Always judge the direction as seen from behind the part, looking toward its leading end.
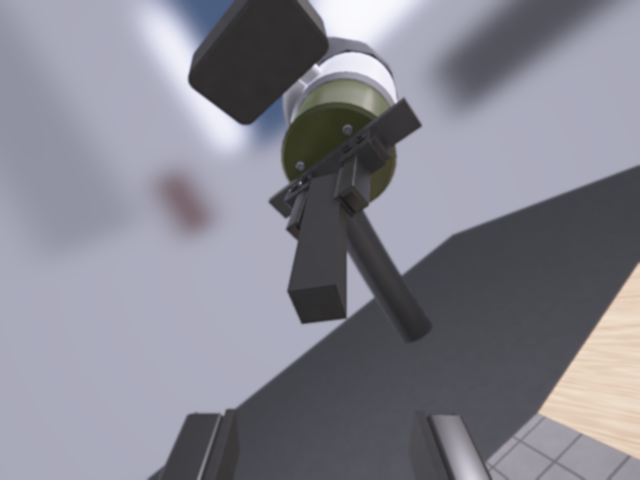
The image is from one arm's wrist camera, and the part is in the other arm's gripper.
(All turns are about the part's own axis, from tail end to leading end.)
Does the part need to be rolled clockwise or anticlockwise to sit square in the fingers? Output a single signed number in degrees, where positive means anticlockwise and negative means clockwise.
-26
